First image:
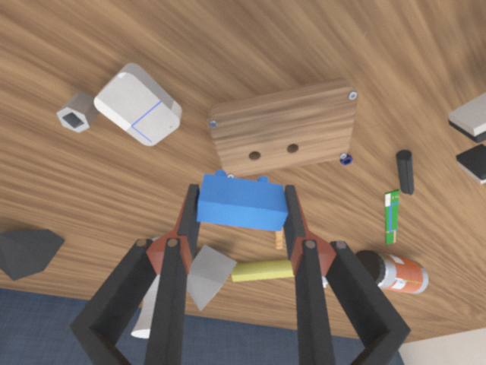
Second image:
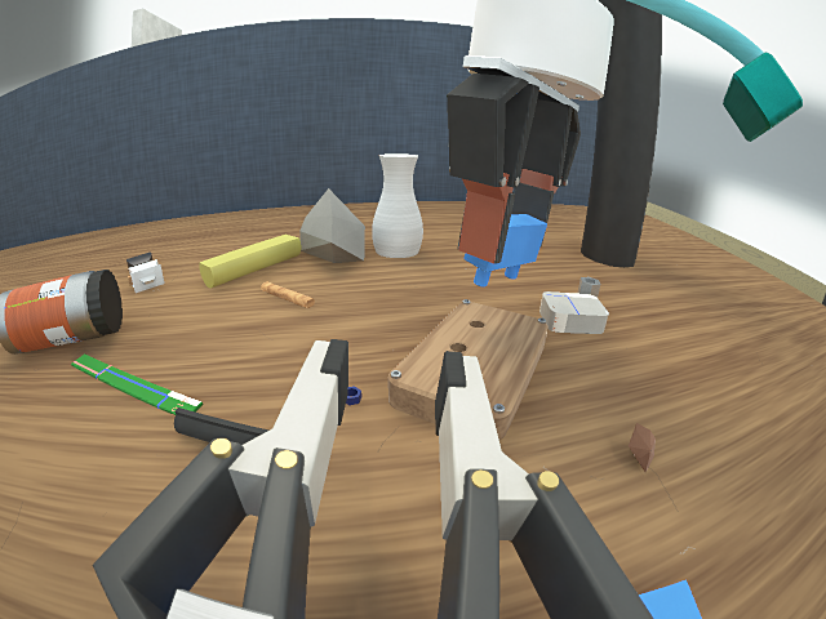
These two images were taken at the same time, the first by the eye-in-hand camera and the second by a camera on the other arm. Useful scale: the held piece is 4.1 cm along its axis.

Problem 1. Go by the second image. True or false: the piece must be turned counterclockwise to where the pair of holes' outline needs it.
True
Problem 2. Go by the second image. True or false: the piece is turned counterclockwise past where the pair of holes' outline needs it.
False
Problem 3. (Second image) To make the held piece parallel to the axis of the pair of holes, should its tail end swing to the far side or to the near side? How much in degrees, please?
far side, 1°
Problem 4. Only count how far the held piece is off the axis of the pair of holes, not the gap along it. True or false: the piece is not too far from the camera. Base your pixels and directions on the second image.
False
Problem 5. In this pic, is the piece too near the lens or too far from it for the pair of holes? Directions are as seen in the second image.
Too far
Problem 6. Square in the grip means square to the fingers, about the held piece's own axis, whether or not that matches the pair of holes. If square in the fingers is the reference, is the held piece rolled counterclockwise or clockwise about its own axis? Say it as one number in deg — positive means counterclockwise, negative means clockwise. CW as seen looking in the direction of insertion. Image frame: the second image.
-10
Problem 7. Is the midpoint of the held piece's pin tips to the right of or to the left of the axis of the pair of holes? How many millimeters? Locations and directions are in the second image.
right, 13.2 mm
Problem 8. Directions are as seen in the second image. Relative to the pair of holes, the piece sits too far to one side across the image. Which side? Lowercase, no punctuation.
right
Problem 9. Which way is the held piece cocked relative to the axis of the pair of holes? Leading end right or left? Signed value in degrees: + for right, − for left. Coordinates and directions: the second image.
-10
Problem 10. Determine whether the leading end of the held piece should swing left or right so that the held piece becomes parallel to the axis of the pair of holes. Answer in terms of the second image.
right
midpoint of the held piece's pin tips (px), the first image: [242, 177]
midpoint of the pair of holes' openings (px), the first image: [273, 152]
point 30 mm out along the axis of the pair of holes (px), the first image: [279, 178]
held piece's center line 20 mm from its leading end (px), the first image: [241, 194]
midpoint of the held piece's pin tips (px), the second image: [496, 280]
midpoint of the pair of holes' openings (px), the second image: [468, 334]
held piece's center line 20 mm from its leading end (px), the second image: [504, 251]
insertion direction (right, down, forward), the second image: [-0.02, 0.89, 0.45]
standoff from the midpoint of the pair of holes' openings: 27.7 mm
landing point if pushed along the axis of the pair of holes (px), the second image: [491, 318]
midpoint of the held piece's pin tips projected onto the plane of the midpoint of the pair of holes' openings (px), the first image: [240, 153]
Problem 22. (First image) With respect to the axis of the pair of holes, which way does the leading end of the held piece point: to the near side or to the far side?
far side
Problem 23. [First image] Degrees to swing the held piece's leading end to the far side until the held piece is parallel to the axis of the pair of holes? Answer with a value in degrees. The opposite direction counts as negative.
-9
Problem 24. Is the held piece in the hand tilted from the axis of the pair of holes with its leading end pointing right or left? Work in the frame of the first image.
right
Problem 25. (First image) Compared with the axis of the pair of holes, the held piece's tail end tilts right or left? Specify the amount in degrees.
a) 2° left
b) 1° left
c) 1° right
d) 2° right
a
